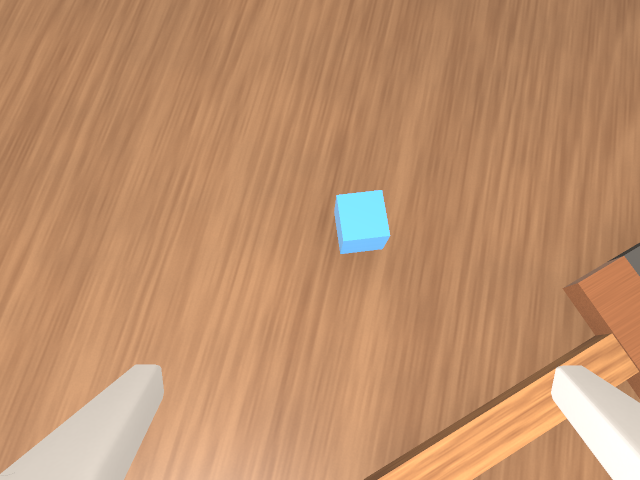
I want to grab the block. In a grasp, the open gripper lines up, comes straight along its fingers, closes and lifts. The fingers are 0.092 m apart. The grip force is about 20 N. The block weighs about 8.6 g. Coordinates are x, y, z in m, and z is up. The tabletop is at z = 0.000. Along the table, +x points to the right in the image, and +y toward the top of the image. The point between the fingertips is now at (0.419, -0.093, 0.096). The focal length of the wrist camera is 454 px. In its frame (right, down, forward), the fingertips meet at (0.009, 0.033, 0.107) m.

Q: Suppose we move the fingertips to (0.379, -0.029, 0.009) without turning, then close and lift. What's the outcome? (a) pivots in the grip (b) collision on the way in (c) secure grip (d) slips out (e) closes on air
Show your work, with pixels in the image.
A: Open fingertips: (150, 230) and (351, 231)
Their height above the table: 0.009 m
Way in: a finger hits the block at (354, 239).
Answer: b

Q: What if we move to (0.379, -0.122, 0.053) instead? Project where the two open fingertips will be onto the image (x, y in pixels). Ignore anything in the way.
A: (67, 477) and (367, 477)

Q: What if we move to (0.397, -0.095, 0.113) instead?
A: (25, 392) and (490, 393)

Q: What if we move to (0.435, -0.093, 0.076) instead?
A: (245, 378) and (575, 379)

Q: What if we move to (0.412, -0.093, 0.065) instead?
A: (174, 378) and (479, 379)

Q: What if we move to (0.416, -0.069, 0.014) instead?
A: (223, 318) and (441, 319)

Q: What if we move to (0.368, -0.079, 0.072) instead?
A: (18, 327) and (333, 329)

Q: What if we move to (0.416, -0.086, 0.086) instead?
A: (167, 349) and (519, 350)
